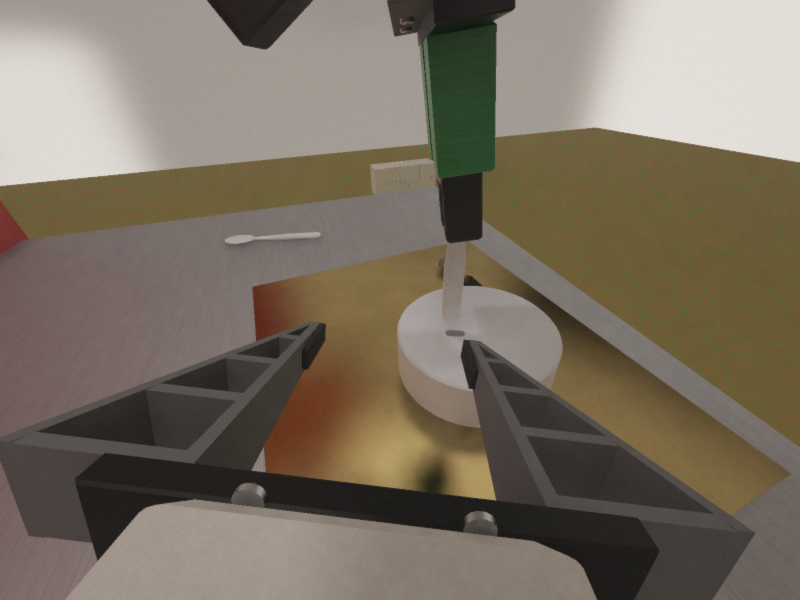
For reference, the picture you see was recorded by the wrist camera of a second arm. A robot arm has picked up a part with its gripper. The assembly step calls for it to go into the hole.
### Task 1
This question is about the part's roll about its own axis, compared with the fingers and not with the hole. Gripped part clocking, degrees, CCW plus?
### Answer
+8°
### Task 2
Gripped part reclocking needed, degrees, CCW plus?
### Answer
-8°
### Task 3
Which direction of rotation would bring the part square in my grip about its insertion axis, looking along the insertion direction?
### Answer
Clockwise
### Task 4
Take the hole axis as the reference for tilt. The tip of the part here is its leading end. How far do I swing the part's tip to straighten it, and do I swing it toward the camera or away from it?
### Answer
9°, toward the camera
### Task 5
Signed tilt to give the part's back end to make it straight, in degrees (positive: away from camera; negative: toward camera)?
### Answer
+9°
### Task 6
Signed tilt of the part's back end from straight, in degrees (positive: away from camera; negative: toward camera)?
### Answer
-9°
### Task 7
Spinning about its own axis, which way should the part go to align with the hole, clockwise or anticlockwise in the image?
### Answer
It should go clockwise.
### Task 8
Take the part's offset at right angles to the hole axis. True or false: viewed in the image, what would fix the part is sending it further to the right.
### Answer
True
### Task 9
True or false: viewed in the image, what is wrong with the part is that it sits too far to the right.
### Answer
False
